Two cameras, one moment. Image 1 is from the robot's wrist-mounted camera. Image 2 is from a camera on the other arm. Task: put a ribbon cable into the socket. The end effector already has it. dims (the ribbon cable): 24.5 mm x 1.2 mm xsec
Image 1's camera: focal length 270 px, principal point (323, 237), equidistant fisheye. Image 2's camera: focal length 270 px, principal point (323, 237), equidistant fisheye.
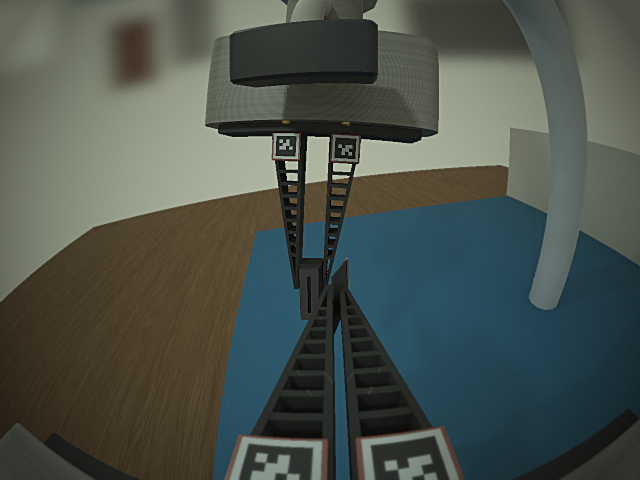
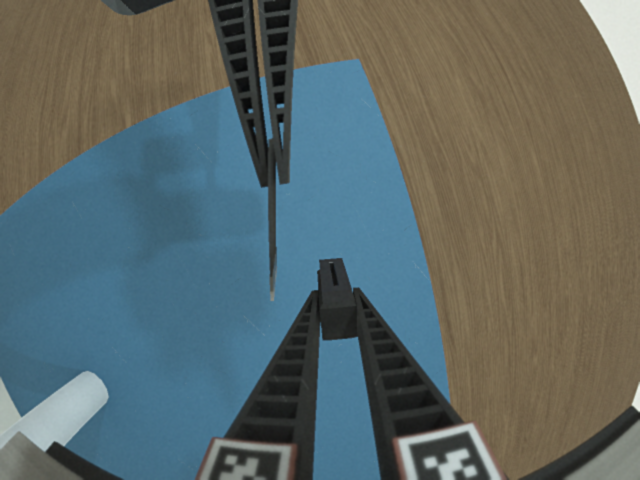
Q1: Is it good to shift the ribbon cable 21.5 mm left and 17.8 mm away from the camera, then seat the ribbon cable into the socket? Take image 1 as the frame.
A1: Not yet. Swing the ribbon cable's back end 8 degrees right and 5 degrees away from the camera, pivoting on its tip. Turn it 3 degrees clockwise, as seen from its back end. Then make that move, and push it straight in.
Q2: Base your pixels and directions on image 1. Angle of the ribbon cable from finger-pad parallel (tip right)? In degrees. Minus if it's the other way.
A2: 10
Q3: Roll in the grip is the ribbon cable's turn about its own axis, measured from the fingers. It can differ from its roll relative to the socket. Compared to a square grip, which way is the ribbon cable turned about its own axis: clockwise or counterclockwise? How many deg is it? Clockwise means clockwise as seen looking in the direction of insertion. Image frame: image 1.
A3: clockwise, 1 degree
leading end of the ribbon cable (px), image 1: (348, 278)
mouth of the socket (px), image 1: (309, 295)
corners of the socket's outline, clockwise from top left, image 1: (307, 276), (310, 276), (311, 313), (308, 313)
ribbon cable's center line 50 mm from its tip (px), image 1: (334, 303)
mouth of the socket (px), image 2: (333, 272)
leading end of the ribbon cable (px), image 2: (274, 282)
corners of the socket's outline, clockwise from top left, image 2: (329, 262), (333, 262), (338, 285), (333, 285)
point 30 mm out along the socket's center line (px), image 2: (329, 205)
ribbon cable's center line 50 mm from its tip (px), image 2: (272, 152)
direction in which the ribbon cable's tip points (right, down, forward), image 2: [-0.05, 0.93, 0.38]
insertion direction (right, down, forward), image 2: [0.07, 0.96, 0.28]
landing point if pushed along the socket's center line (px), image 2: (275, 291)
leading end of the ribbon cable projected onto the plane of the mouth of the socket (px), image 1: (348, 276)
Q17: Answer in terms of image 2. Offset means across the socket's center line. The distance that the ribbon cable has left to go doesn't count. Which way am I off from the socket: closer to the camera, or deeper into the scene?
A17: Closer to the camera.
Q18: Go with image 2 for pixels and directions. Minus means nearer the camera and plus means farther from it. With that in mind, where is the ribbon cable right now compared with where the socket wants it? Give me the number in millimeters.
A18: -12.3 mm
